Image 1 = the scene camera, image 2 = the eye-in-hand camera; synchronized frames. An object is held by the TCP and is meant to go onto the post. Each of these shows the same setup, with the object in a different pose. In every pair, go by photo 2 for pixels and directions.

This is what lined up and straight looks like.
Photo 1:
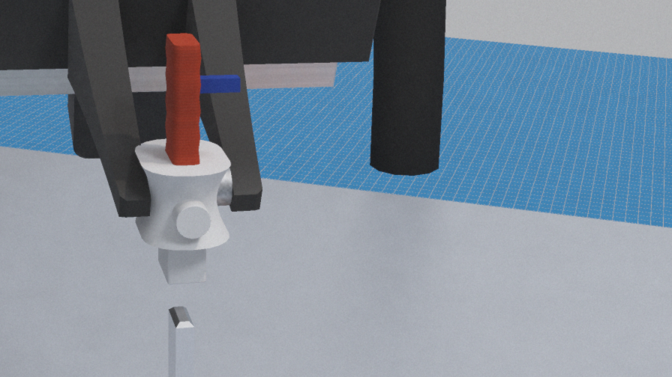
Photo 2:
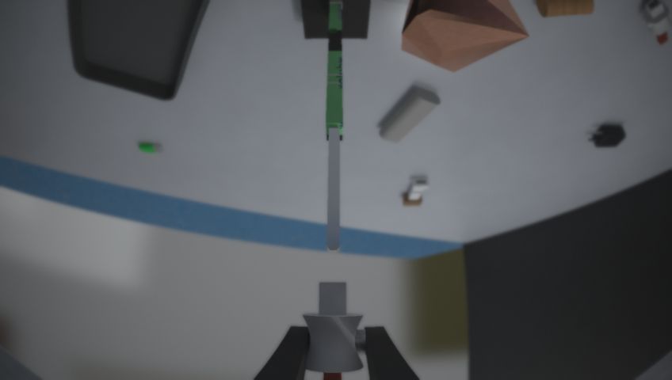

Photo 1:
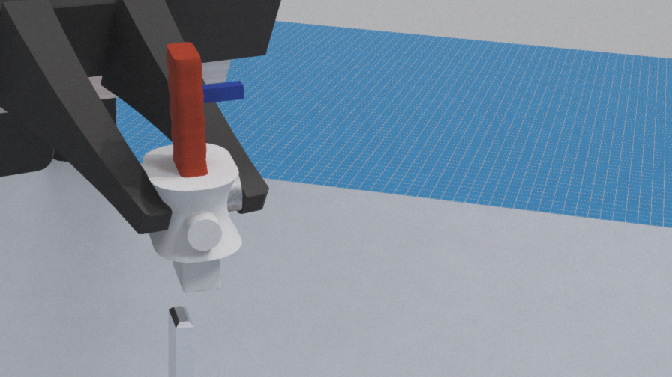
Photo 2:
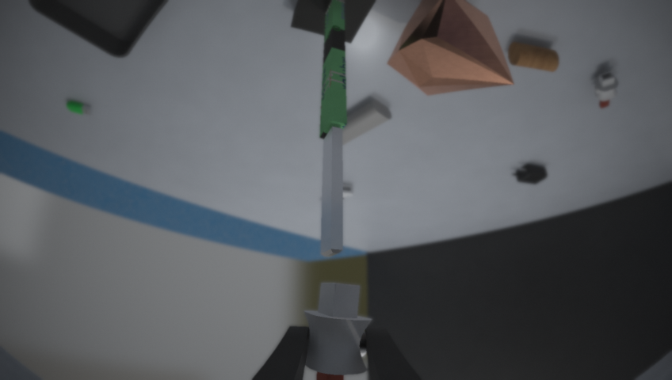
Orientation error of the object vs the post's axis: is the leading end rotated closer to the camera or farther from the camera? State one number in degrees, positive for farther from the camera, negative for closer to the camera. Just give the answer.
-2
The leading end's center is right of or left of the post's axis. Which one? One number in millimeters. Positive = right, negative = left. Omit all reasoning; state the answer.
3
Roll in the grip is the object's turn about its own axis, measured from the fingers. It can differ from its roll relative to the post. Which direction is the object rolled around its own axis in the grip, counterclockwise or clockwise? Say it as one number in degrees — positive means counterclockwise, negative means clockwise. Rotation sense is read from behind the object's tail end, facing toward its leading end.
-21
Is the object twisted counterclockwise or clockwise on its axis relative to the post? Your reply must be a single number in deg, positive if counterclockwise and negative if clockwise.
0

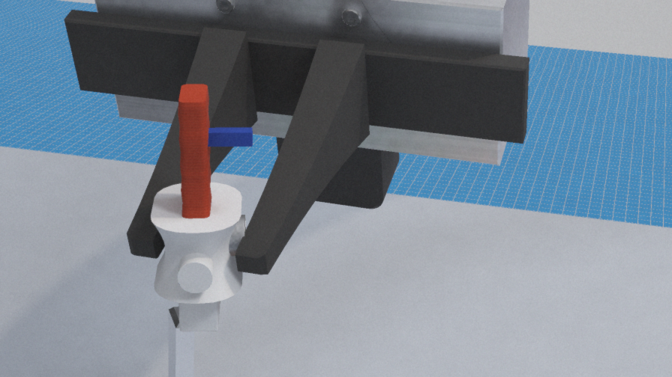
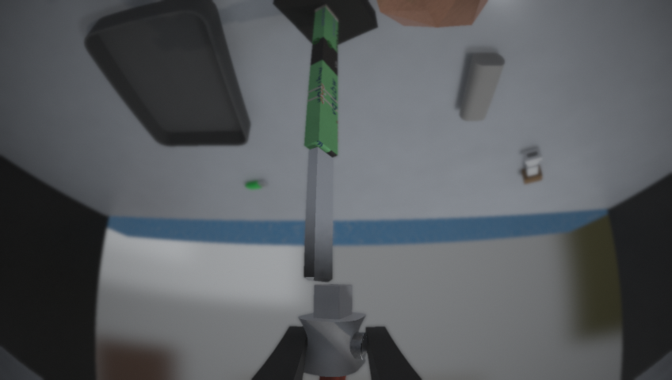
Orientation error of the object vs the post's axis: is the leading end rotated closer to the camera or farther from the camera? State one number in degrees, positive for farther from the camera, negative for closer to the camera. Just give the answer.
-5
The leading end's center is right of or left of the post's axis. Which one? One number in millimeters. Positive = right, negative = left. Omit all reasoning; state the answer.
5
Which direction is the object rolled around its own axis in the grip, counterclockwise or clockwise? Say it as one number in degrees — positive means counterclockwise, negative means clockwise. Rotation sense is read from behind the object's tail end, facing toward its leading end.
19
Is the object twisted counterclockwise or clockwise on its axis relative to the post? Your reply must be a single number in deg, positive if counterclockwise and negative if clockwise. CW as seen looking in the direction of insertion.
-13

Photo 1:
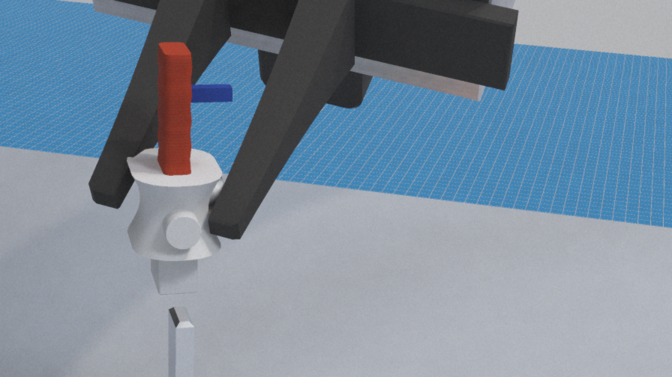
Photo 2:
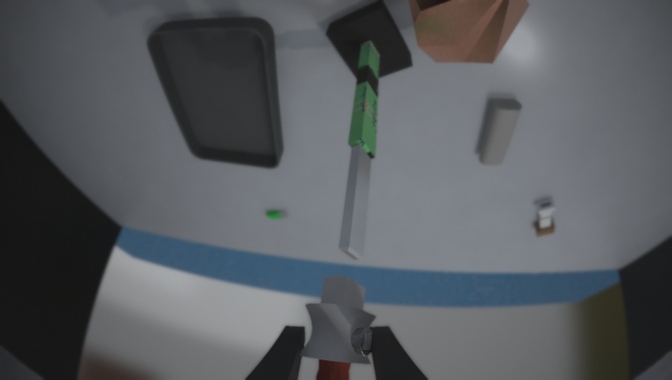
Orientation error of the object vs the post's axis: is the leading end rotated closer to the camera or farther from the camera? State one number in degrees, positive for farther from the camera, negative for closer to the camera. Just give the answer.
0
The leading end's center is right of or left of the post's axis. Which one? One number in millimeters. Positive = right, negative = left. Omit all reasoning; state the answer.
-1
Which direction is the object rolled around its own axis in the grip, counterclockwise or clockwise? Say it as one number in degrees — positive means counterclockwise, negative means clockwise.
30
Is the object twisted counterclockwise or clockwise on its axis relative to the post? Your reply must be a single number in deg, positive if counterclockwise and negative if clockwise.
-1
